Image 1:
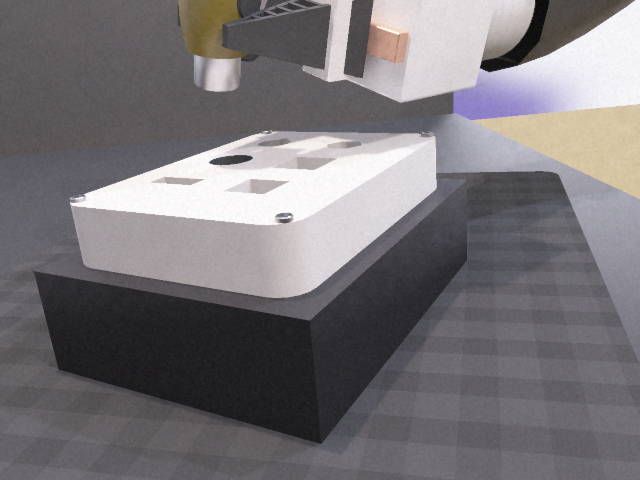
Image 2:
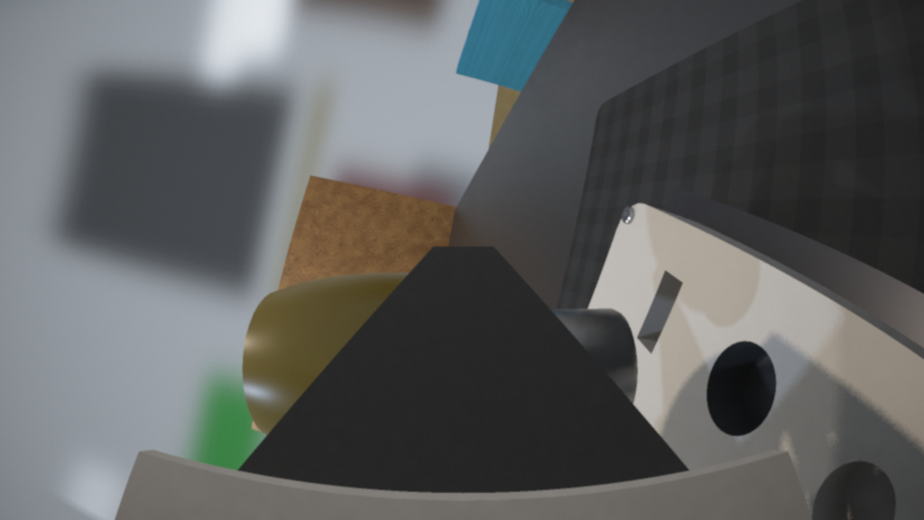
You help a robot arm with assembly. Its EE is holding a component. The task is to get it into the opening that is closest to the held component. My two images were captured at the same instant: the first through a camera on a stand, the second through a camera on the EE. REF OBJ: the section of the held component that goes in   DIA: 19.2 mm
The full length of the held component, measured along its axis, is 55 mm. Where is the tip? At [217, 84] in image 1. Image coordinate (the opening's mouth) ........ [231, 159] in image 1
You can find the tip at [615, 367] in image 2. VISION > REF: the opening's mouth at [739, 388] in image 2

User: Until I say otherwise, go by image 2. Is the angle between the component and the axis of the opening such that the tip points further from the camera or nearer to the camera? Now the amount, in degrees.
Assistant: 12° nearer
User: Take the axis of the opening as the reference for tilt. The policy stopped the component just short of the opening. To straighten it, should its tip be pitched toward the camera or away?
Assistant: Its tip should be pitched away from the camera.
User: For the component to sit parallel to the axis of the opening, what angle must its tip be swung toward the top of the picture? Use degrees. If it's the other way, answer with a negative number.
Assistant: -10
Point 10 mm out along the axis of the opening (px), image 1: [228, 137]
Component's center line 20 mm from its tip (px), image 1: [217, 35]
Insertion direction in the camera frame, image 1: [0.08, 0.94, 0.34]
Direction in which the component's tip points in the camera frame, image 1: [-0.10, 0.85, 0.52]
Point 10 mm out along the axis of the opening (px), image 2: [707, 386]
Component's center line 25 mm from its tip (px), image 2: [459, 371]
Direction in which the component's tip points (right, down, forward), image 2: [1.00, 0.00, 0.00]
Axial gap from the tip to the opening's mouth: 32 mm
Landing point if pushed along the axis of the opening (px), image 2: [740, 379]
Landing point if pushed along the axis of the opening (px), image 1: [226, 160]
